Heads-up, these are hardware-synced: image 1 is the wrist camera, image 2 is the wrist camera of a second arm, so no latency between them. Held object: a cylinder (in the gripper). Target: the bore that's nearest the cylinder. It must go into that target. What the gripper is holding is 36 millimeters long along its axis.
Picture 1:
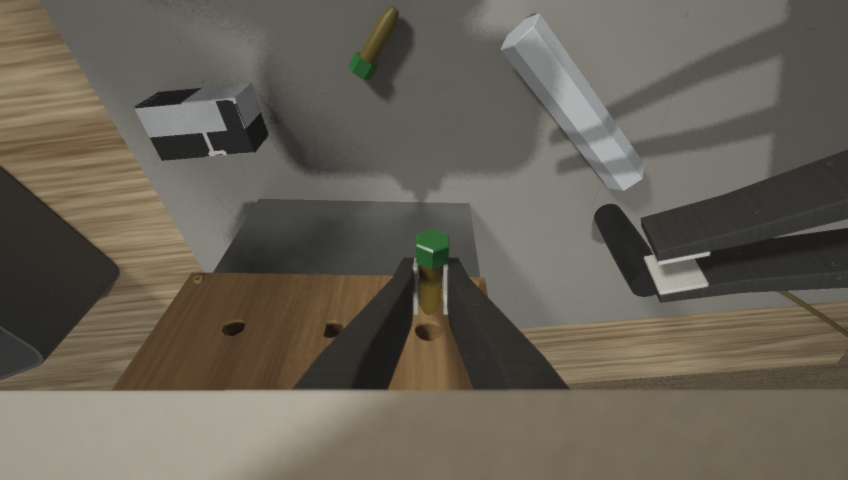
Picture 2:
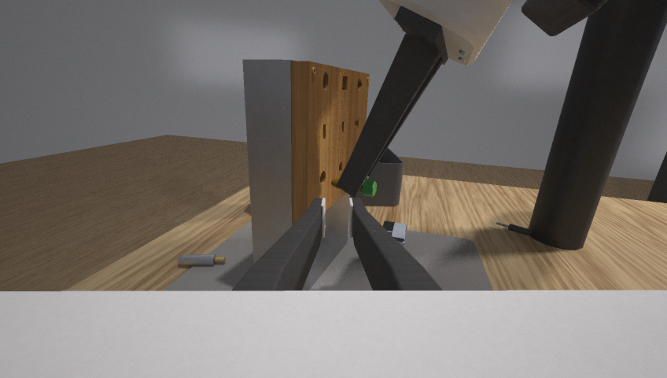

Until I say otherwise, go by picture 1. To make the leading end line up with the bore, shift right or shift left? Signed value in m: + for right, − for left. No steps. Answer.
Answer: 0.000

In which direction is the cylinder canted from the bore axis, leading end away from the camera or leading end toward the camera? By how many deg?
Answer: away, 1°

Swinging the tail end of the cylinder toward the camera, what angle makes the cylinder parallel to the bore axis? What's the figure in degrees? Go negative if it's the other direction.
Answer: -1
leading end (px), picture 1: (428, 310)
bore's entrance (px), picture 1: (428, 330)
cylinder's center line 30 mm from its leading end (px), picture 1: (432, 253)
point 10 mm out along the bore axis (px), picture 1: (429, 313)
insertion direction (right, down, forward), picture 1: [-0.03, 0.80, 0.60]
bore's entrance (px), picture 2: (322, 177)
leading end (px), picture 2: (332, 182)
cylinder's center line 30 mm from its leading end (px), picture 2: (366, 187)
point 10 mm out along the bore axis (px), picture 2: (333, 179)
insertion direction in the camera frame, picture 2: [-0.92, -0.16, 0.36]
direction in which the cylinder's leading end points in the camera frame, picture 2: [-0.92, -0.15, 0.37]
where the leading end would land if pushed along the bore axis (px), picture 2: (322, 180)
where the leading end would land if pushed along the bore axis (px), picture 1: (428, 325)

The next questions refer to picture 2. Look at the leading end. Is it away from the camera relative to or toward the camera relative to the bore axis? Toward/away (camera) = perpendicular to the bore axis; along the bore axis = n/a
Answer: away

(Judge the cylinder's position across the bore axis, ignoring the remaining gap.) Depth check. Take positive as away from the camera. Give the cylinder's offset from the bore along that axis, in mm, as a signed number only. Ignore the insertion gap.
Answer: +1
